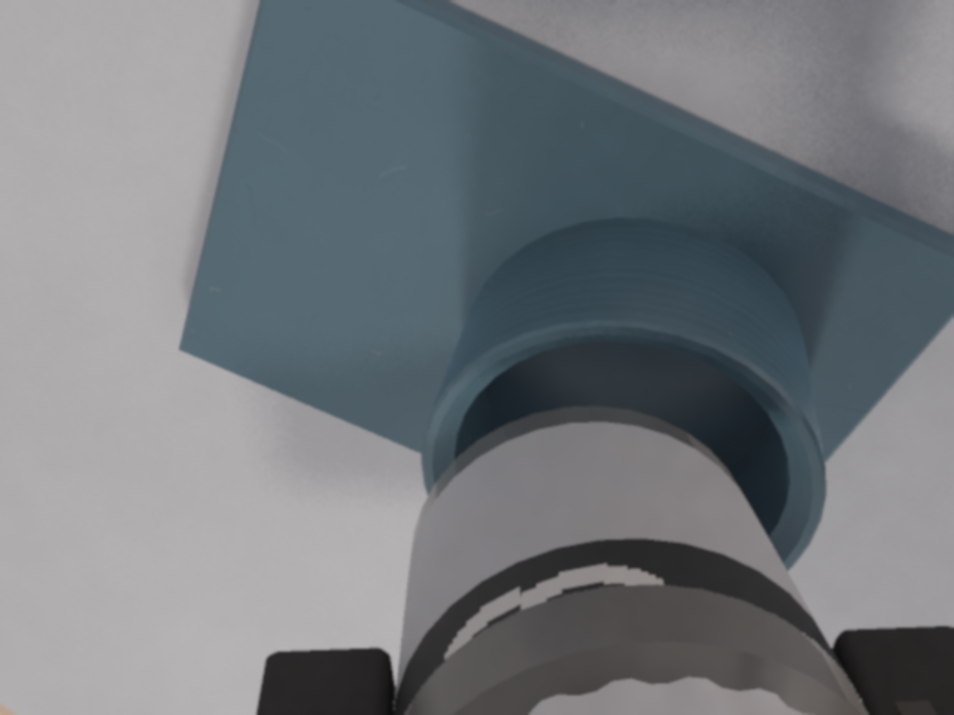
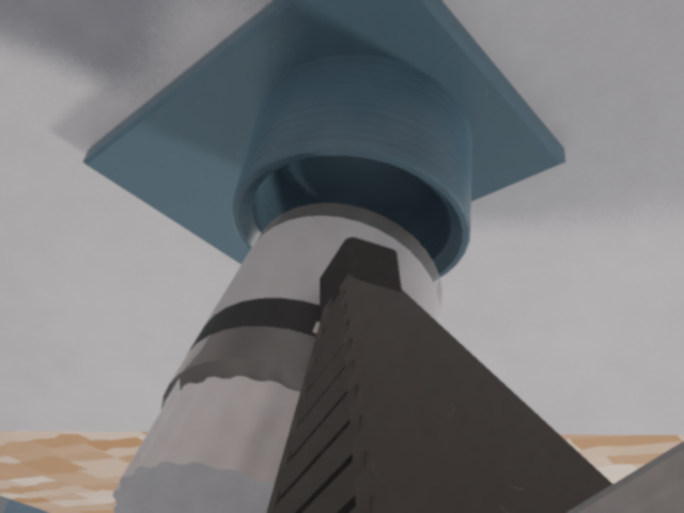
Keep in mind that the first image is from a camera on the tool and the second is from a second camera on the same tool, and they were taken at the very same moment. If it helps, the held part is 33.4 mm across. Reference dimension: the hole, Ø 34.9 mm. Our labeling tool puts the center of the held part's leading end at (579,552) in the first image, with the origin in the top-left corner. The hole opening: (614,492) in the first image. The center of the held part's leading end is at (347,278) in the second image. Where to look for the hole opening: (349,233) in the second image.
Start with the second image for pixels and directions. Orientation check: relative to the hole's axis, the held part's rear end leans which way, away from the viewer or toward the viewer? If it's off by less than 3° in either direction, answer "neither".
toward
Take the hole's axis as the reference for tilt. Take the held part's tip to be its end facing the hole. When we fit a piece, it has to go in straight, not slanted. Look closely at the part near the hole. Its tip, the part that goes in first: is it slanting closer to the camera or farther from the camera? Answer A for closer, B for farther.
B
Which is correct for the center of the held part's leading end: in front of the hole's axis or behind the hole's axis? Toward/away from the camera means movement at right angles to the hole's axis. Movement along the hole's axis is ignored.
behind
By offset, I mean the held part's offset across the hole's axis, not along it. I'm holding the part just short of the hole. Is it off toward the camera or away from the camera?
It's off away from the camera.
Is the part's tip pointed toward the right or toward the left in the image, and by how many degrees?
Toward the right, 9°
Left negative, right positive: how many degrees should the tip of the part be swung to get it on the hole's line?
-9°
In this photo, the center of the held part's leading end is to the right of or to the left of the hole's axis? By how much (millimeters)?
right, 0.8 mm
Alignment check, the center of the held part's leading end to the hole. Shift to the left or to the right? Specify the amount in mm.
left, 0.8 mm
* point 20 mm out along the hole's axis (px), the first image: (598,648)
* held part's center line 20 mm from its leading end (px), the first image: (608,689)
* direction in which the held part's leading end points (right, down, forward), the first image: [-0.01, -0.35, 0.94]
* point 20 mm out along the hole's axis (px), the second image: (334,334)
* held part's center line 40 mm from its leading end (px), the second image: (268,475)
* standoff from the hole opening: 7.2 mm
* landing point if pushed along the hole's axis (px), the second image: (352,245)
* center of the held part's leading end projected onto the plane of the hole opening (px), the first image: (586,502)
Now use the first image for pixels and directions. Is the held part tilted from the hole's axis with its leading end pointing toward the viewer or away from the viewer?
away
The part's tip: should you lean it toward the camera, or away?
toward
